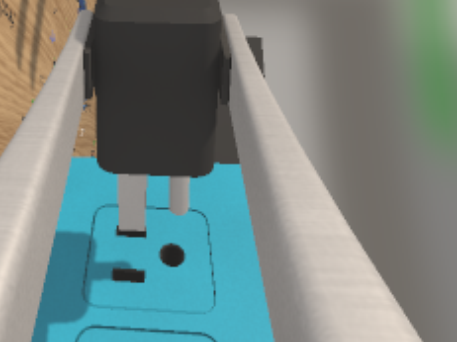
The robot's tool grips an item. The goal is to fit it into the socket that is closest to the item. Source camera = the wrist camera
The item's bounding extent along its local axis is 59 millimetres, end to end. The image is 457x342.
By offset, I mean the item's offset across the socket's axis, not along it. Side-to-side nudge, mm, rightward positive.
-1.1 mm

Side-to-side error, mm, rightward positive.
1.1 mm

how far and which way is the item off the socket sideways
1.1 mm right

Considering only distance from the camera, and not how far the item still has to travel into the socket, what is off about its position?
It is too close to the camera

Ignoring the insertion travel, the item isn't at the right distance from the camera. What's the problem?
It's too close to the camera.
